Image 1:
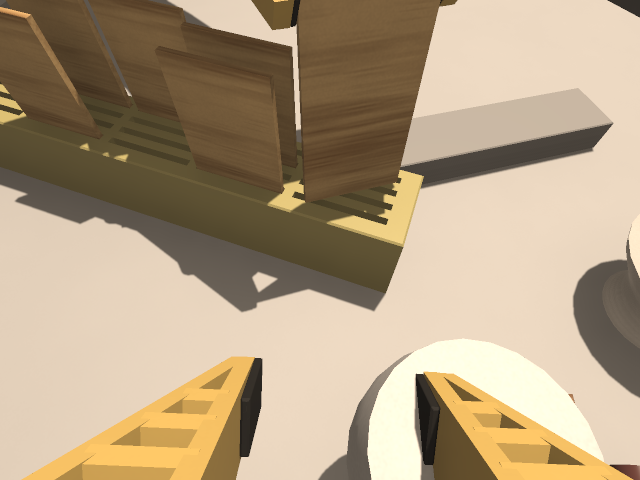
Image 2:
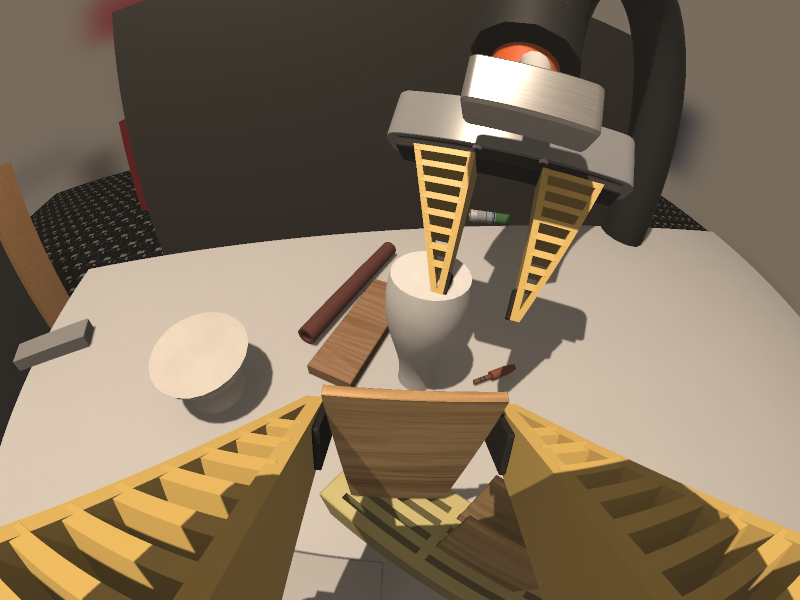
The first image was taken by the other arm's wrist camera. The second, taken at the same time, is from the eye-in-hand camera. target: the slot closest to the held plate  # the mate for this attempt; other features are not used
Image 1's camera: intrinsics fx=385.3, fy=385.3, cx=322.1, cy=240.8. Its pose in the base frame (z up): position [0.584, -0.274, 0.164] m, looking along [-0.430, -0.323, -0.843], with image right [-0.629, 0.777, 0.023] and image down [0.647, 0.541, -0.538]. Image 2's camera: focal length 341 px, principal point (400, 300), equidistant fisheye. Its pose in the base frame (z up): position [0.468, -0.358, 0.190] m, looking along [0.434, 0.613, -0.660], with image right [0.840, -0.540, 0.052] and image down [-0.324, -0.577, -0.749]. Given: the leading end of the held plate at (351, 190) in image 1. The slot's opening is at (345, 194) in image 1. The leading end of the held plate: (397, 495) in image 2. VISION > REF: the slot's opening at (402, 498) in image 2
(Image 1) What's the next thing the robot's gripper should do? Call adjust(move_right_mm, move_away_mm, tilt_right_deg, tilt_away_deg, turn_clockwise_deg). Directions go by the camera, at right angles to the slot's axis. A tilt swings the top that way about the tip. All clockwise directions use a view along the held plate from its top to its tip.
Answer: adjust(-2.2, -0.4, 1, -2, 37)
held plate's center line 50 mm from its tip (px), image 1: (363, 76)
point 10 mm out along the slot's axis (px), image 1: (347, 177)
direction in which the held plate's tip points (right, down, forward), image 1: [-0.01, 0.57, 0.82]
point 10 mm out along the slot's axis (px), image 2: (403, 491)
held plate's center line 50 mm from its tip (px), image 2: (405, 457)
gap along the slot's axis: 2 mm
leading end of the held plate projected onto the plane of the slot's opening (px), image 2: (397, 496)
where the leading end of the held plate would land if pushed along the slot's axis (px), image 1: (350, 194)

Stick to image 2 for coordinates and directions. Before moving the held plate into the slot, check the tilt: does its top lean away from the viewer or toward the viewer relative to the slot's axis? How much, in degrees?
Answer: toward, 2°
